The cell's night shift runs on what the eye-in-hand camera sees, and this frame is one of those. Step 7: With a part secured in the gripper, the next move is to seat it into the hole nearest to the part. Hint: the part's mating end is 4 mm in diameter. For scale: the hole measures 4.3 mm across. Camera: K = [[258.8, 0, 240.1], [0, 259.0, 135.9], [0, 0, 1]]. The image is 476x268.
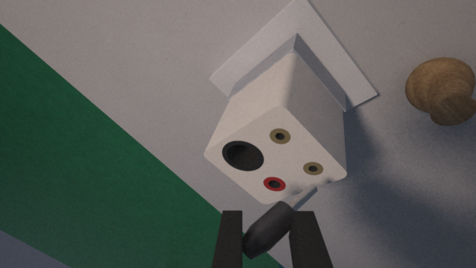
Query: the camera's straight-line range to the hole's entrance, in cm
13.2 cm
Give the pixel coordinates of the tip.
(314, 187)
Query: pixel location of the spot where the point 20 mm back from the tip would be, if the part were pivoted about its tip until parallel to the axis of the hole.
(312, 230)
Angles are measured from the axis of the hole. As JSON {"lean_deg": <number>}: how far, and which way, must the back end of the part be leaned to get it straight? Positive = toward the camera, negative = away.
{"lean_deg": -6}
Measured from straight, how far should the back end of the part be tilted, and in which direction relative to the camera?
6°, away from the camera
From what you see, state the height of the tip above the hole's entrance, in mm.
15.7
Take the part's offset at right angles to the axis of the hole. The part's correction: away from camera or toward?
Away from the camera.
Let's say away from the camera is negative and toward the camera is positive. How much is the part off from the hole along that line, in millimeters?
+5.6 mm
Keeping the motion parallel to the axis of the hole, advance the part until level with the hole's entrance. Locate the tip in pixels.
(315, 160)
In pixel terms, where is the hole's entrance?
(313, 168)
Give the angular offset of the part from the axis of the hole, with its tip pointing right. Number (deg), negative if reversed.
33
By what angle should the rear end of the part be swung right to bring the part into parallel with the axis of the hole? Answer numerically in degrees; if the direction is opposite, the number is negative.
33
